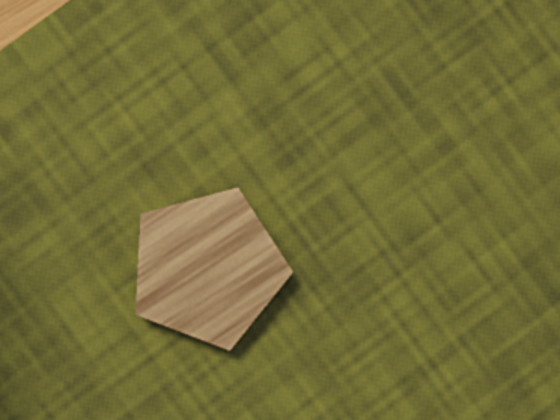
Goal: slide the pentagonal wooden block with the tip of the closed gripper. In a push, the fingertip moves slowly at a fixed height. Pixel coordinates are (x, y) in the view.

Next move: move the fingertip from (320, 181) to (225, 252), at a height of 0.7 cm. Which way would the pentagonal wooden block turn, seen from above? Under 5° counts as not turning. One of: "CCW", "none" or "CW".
none
